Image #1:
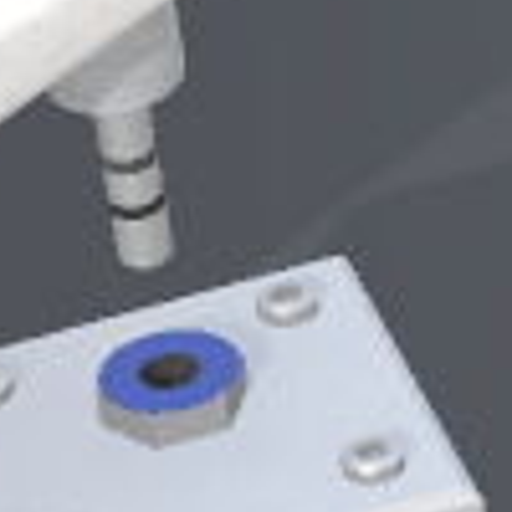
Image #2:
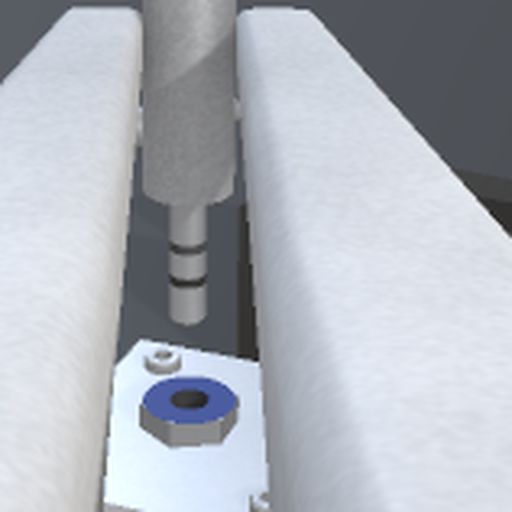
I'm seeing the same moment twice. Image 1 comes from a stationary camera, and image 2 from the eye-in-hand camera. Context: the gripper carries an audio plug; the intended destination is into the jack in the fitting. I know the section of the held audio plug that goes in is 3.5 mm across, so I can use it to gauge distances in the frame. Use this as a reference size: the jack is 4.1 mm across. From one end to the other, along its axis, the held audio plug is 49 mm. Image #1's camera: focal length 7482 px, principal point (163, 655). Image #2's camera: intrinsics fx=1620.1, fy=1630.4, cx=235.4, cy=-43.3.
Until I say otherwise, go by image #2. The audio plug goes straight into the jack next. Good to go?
Yes. It's lined up and straight, so guide it straight in.
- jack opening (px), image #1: (169, 371)
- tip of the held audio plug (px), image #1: (147, 259)
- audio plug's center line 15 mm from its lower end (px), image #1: (113, 62)
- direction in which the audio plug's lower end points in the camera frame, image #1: [0.14, 0.80, 0.59]
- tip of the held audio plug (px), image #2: (187, 320)
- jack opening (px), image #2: (189, 399)
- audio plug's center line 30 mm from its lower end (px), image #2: (189, 29)
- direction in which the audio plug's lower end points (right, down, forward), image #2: [-0.01, 0.97, 0.24]
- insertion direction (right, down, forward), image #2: [-0.01, 0.97, 0.24]
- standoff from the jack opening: 9 mm
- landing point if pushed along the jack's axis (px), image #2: (186, 399)
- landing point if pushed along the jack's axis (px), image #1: (166, 370)
